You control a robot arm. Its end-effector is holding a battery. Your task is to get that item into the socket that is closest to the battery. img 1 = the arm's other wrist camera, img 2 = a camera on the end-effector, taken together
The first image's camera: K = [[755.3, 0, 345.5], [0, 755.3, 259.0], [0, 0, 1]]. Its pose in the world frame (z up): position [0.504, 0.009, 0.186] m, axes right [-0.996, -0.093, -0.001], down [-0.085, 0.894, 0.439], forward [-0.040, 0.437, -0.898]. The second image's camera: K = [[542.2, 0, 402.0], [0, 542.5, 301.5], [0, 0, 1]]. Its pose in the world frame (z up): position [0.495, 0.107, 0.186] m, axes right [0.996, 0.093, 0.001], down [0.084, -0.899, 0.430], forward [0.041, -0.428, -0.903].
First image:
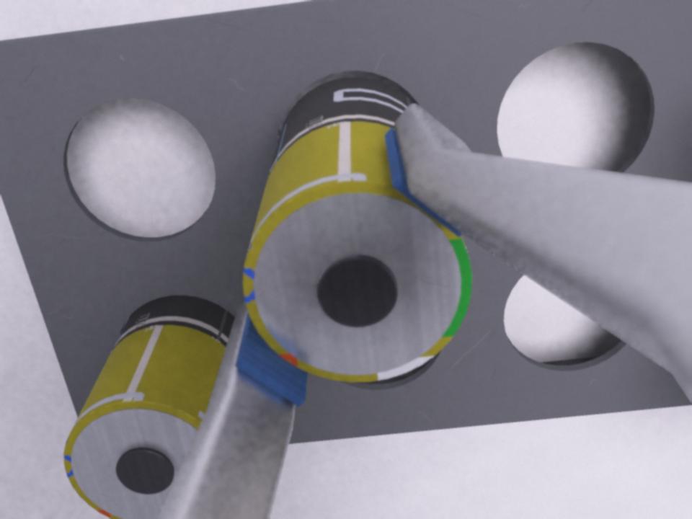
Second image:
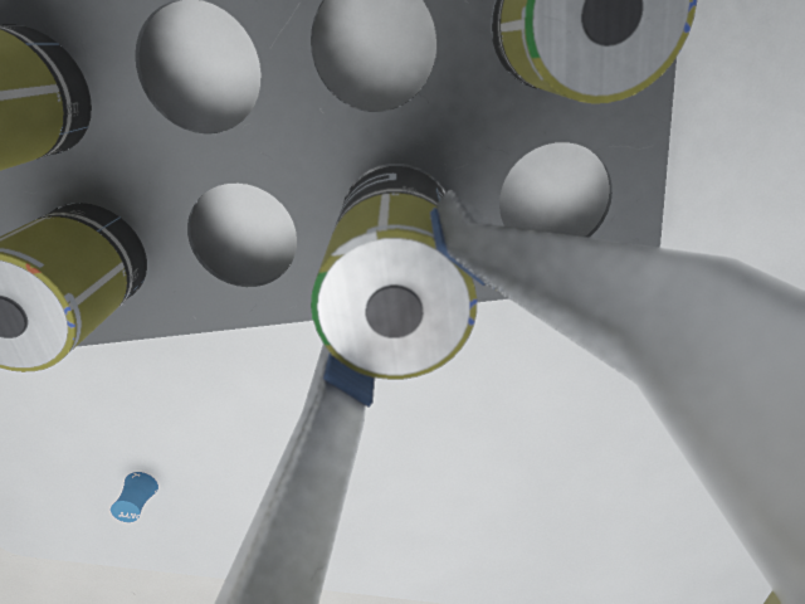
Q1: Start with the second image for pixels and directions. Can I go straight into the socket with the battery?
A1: Yes. It's lined up and straight, so guide it straight in.
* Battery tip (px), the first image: [354, 153]
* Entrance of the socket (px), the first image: [354, 147]
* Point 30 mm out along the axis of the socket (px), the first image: [355, 198]
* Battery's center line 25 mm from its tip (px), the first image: [355, 196]
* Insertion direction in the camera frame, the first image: [0.00, -0.44, 0.90]
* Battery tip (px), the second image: [396, 221]
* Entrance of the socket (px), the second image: [396, 219]
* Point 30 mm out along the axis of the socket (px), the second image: [395, 253]
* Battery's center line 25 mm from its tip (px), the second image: [395, 249]
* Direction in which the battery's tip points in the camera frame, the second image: [0.00, -0.42, 0.91]
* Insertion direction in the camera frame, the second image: [0.00, -0.43, 0.90]
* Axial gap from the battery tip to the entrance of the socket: 0.003 m
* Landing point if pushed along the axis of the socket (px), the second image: [396, 218]
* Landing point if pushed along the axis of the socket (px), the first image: [354, 148]
